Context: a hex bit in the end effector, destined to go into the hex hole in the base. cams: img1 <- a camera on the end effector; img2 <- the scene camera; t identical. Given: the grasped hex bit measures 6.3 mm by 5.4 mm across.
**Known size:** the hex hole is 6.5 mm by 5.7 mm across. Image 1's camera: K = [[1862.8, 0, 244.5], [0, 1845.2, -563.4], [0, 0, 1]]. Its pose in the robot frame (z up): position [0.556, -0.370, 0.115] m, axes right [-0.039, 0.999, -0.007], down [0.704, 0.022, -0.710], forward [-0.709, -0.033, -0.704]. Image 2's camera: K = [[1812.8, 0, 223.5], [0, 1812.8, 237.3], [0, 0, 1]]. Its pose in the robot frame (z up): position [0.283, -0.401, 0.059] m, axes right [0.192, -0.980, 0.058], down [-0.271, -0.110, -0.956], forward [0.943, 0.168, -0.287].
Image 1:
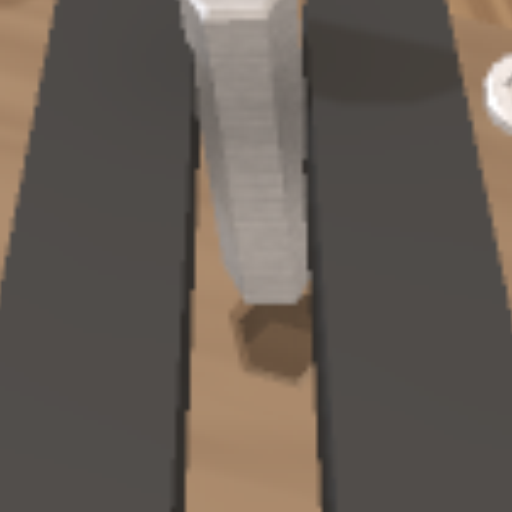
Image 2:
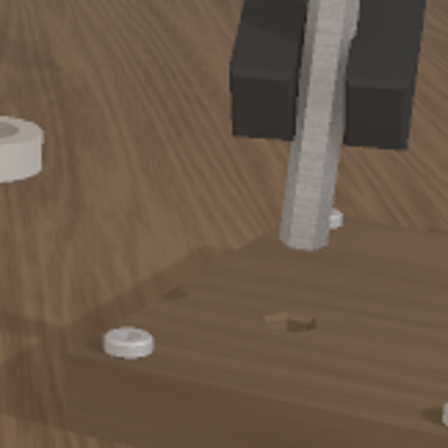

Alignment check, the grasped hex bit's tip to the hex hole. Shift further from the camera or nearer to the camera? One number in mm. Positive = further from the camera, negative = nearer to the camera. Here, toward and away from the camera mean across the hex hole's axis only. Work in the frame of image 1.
0

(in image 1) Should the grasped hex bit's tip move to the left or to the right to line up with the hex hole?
right

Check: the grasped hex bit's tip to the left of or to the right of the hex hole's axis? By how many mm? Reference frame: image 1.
left, 1 mm

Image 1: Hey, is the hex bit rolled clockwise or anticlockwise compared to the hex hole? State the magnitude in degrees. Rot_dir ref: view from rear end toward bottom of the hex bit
anticlockwise, 15.2 degrees

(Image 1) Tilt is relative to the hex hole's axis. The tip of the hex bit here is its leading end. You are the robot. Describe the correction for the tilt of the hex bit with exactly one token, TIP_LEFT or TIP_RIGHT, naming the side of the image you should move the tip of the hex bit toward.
TIP_LEFT

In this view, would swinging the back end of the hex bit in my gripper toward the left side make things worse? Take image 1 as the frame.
Yes

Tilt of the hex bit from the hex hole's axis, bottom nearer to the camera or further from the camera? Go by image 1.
nearer
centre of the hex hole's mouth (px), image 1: x=284, y=328
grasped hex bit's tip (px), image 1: x=271, y=264
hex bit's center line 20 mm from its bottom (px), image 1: x=252, y=114
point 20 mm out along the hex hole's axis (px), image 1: x=287, y=209
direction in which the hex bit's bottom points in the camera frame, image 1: [0.06, 0.74, 0.67]
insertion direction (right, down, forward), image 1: [0.01, 0.71, 0.70]
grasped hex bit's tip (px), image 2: x=302, y=244
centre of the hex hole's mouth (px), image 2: x=290, y=322
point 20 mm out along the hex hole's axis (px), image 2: x=300, y=176
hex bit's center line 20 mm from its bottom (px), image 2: x=321, y=97
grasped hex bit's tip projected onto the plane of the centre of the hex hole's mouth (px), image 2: x=296, y=323
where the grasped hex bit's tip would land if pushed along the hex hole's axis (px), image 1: x=270, y=325

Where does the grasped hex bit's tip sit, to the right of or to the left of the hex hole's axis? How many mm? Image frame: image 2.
right, 1 mm
